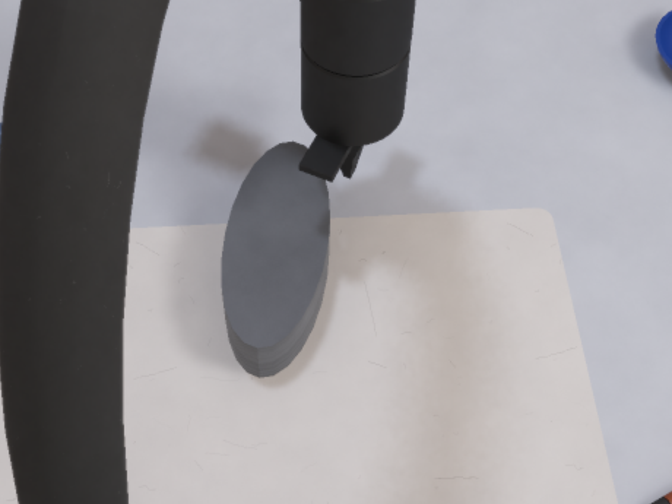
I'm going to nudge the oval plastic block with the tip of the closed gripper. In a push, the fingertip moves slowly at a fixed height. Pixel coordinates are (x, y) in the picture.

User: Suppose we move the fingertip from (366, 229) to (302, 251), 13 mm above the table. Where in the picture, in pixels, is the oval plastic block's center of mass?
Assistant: (277, 254)

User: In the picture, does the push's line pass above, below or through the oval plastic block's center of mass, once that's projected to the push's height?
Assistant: Through it

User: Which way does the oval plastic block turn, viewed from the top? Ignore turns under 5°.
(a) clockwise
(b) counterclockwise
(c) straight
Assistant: c
